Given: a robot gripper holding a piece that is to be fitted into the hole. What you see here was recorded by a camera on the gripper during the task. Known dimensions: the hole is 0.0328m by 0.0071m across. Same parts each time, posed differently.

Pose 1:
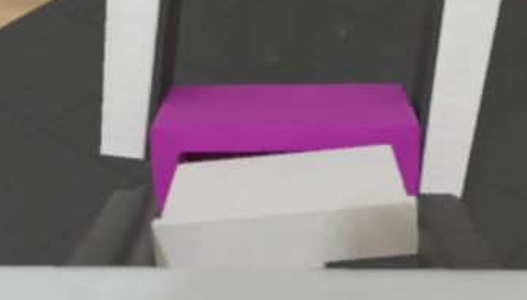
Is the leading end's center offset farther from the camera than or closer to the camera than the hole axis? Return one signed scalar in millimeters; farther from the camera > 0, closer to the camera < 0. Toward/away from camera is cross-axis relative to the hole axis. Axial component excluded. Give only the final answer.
0

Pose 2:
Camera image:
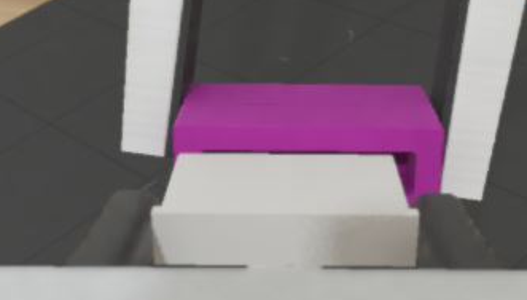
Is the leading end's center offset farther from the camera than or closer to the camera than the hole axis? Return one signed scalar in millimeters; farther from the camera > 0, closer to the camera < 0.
0

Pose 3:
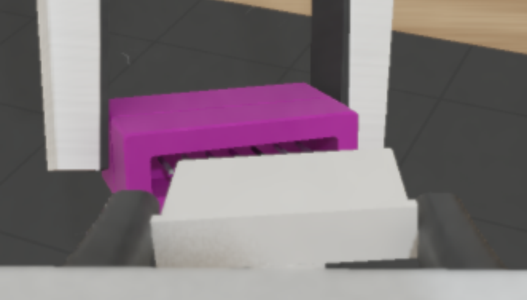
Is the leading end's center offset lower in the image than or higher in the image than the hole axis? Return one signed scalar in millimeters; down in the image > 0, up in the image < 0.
-3

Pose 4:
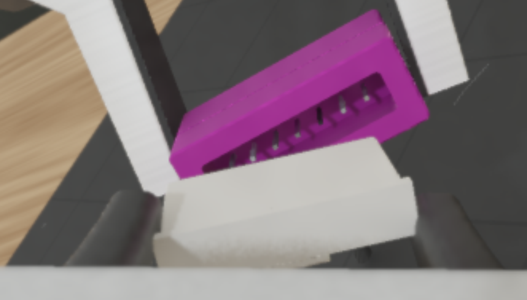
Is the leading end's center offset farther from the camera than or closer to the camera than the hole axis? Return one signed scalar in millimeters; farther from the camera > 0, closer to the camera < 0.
3

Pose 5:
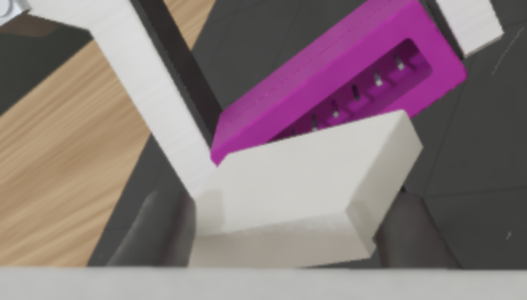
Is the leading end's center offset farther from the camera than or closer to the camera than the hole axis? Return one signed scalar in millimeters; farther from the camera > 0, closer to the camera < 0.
2

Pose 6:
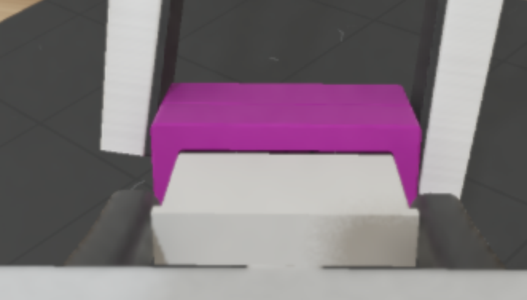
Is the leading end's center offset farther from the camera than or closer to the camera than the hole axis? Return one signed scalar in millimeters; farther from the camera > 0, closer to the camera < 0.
0
